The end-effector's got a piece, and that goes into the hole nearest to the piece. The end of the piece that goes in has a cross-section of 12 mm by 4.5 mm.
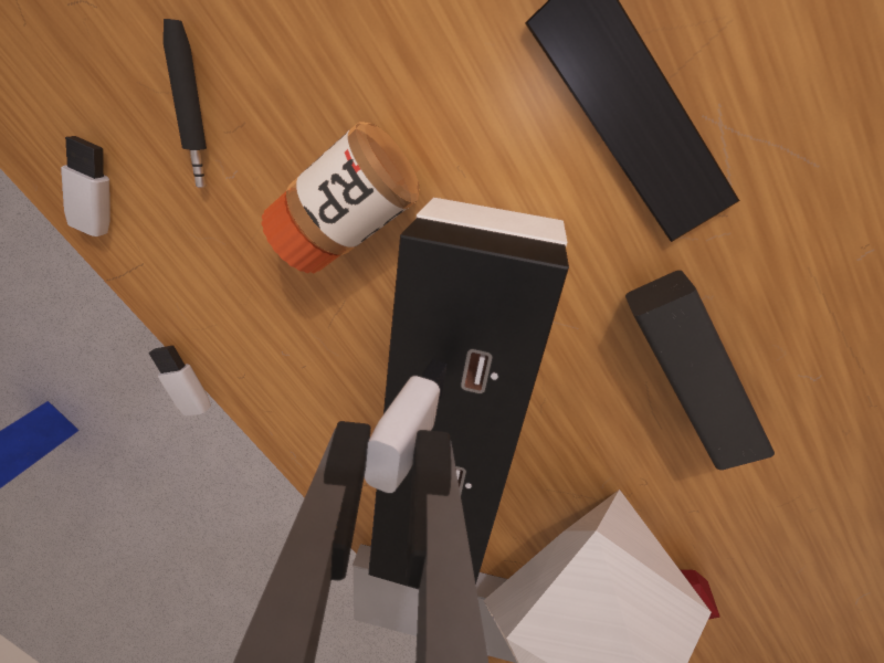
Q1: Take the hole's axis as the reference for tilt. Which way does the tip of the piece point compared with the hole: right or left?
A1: Right
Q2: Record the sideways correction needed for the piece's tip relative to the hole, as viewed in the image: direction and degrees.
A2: Left, 7.6°
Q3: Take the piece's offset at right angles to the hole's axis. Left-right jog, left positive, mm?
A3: -10.4 mm
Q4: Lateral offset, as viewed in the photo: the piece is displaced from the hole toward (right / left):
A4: Left
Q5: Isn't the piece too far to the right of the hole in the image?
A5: No
